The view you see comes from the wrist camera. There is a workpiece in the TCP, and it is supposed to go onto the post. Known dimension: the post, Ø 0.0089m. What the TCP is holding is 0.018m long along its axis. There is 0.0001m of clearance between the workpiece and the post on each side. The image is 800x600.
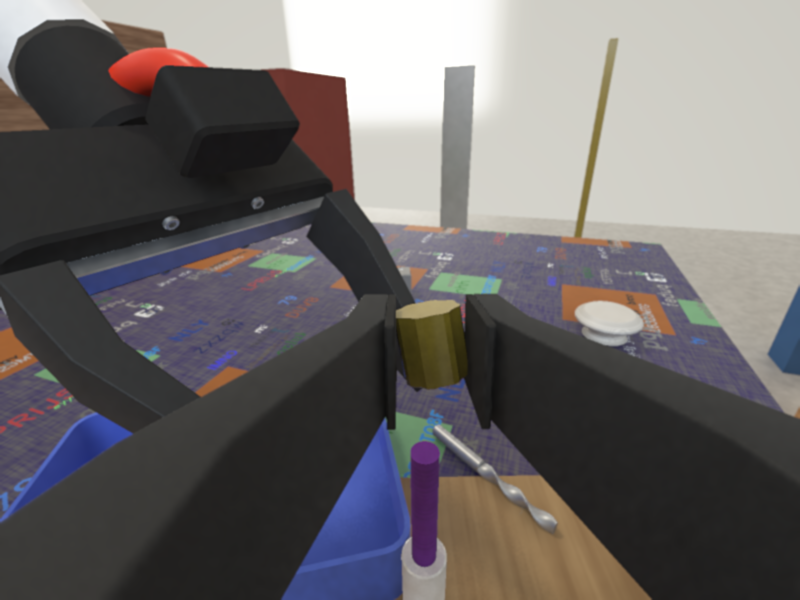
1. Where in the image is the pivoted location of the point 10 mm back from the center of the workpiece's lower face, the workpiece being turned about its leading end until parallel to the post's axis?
(437, 342)
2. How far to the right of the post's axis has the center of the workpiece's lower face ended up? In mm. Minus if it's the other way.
2.9
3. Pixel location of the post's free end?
(425, 452)
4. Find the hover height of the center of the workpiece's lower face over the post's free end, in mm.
30.9
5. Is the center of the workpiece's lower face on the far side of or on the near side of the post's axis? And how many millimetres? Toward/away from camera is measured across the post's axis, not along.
3.3 mm to the near side
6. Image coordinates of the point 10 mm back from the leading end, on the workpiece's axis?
(430, 338)
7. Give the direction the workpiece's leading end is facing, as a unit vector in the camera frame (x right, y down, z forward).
[0.17, 0.96, 0.20]
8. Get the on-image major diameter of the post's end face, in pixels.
29
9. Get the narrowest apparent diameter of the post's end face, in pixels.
23
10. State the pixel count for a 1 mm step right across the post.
3.3
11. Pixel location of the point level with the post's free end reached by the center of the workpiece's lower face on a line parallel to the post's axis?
(434, 461)
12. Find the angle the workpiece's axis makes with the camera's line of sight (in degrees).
67
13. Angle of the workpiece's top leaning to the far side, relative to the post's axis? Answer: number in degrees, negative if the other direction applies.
14
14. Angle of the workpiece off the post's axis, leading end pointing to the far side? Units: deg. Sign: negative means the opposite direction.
-14
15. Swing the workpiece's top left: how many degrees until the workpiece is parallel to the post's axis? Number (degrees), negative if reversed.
-10
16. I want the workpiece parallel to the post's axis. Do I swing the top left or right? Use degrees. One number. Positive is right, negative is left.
10
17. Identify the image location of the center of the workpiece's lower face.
(436, 375)
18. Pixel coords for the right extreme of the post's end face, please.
(439, 453)
